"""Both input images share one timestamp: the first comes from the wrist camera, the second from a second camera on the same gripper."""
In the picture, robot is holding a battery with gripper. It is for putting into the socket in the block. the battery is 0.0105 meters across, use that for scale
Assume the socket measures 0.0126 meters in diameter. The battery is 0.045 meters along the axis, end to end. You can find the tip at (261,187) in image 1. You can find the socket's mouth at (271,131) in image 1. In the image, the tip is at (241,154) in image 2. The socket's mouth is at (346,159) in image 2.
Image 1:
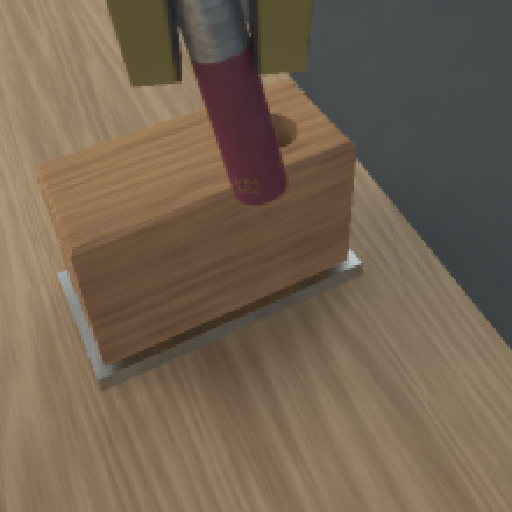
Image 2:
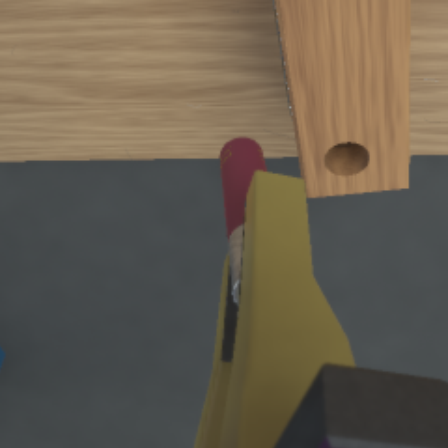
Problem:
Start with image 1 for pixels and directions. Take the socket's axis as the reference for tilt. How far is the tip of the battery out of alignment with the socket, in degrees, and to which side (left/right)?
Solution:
11 degrees, right
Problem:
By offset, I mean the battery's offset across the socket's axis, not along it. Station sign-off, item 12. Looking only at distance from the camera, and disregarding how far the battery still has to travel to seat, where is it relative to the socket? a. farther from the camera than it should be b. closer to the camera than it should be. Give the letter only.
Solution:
b
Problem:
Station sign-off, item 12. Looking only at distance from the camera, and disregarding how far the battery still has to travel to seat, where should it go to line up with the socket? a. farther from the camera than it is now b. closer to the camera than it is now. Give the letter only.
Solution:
a
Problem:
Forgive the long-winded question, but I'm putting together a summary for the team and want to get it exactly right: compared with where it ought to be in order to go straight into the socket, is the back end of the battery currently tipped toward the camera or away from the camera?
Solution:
Away
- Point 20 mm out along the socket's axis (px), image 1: (269,59)
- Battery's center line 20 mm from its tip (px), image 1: (235,101)
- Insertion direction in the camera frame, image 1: [0.08, 0.76, 0.65]
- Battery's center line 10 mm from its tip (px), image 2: (244,178)
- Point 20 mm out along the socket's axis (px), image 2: (355,215)
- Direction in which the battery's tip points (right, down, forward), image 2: [-0.15, -0.45, 0.88]
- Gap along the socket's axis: 11.7 mm
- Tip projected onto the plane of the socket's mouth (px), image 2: (243,124)
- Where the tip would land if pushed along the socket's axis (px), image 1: (262,229)
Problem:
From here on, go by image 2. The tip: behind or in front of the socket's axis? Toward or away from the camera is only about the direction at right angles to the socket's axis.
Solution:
In front
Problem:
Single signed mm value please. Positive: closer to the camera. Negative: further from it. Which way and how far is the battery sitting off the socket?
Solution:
14.4
